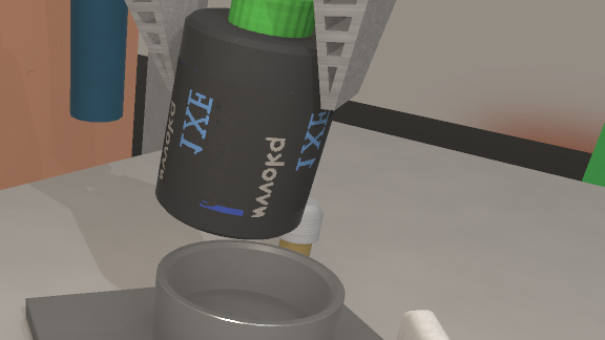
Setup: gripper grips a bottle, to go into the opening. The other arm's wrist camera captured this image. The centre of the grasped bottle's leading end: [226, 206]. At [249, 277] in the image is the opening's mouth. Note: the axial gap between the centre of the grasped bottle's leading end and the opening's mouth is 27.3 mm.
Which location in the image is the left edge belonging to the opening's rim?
[169, 266]

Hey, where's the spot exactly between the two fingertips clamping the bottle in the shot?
[255, 91]

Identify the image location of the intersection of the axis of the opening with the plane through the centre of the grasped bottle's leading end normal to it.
[258, 218]

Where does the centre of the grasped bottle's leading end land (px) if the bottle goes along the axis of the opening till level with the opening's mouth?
[219, 263]

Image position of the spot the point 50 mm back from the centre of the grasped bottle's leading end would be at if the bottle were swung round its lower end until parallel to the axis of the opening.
[242, 85]

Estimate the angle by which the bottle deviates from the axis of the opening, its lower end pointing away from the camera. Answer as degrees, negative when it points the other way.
+3

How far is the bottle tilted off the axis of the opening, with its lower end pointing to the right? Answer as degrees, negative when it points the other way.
-6

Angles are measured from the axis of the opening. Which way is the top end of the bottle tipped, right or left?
It's tipped right.

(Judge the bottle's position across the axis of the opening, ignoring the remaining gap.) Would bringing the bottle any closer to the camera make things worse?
No

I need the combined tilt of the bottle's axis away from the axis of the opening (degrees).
7 degrees
